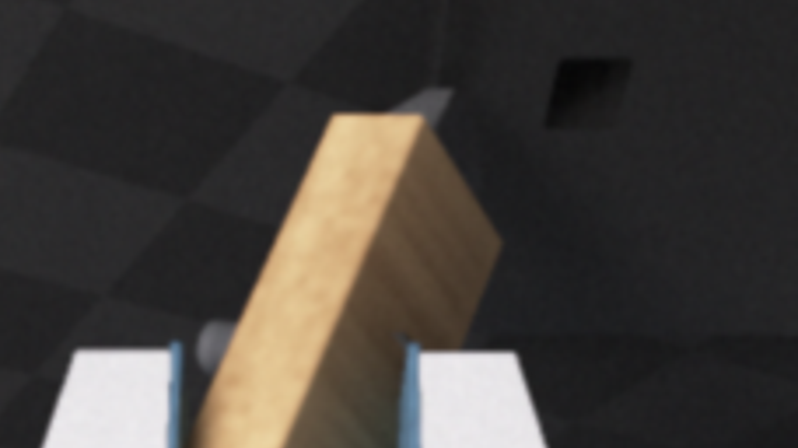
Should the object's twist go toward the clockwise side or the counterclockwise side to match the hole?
clockwise

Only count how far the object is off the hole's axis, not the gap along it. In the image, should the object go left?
No

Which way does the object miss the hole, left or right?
left

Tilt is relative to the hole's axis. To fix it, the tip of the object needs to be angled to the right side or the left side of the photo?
It needs to be angled to the left side.
